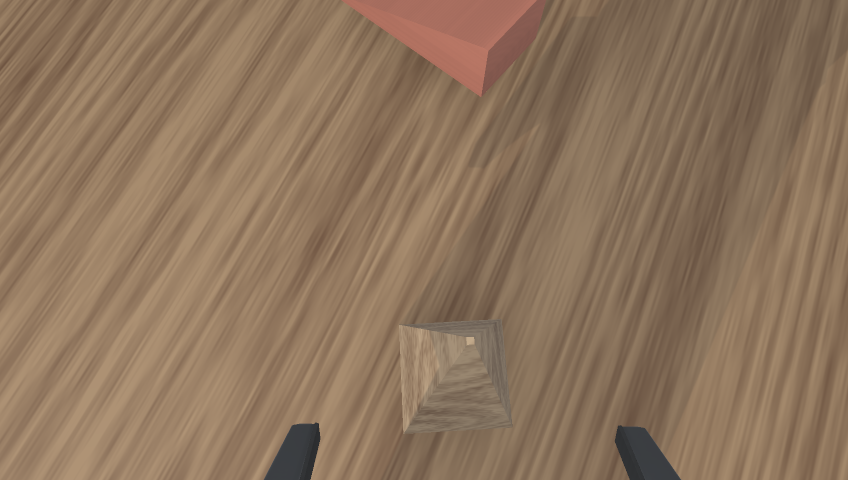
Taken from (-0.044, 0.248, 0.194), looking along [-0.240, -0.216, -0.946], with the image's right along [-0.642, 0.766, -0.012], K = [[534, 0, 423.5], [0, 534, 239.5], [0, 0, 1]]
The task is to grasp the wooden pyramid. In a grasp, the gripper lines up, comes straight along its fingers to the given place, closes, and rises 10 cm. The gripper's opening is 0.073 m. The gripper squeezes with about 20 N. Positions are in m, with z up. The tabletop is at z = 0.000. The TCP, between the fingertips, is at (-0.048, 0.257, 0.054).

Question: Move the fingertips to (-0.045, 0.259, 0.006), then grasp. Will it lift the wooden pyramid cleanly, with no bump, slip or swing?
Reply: No.

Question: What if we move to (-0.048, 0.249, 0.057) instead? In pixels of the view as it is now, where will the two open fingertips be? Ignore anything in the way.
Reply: (293, 408) and (592, 410)
